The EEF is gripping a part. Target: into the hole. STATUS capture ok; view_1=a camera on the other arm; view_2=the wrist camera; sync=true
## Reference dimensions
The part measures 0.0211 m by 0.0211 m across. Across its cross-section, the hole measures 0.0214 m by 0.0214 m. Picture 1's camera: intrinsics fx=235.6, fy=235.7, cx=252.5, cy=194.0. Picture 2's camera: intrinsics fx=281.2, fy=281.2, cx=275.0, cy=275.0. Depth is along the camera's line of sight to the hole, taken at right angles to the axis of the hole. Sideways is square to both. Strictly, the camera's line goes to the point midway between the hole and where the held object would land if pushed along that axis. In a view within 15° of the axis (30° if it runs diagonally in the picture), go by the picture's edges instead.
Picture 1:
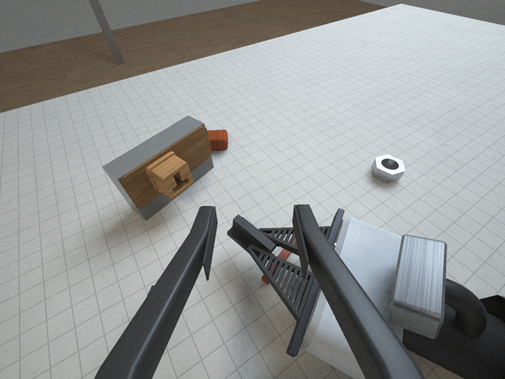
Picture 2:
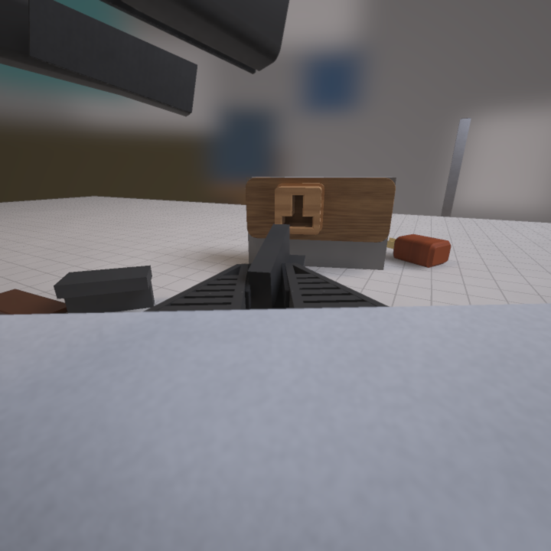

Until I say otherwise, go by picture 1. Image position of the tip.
(235, 222)
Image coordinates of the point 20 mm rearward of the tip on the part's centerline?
(251, 235)
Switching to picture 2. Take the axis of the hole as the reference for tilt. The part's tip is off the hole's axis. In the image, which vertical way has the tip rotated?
Up
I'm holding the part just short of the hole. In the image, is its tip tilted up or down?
Up
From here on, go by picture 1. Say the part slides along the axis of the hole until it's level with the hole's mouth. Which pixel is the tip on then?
(181, 185)
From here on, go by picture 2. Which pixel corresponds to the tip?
(281, 247)
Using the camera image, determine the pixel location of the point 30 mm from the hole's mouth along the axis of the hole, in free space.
(292, 218)
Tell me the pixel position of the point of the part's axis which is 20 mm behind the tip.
(273, 268)
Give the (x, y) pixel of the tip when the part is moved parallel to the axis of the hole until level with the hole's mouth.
(297, 220)
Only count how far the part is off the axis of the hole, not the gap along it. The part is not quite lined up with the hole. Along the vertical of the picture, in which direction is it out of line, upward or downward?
Downward
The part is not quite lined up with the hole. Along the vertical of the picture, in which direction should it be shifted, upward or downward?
Upward
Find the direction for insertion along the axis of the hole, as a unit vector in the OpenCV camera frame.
[0.16, -0.34, 0.93]
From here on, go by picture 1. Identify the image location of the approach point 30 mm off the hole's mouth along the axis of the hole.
(199, 195)
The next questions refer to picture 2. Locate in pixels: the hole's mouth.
(297, 211)
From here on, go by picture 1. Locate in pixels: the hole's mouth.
(179, 181)
